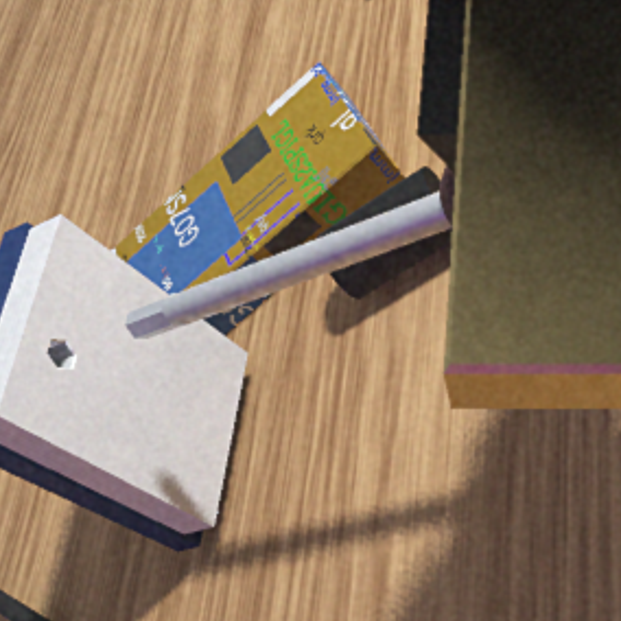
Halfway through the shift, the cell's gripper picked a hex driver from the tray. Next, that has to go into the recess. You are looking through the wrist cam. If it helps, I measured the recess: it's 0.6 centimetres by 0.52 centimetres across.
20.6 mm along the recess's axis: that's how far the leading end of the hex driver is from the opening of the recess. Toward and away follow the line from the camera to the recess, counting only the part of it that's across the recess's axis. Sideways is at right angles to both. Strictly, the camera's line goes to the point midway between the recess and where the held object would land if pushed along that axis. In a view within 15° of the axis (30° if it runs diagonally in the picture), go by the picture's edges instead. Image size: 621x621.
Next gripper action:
It's lined up and straight, so guide it straight in.
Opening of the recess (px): [62, 354]
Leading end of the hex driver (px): [136, 326]
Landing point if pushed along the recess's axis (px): [62, 354]
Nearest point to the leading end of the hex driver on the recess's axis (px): [136, 326]
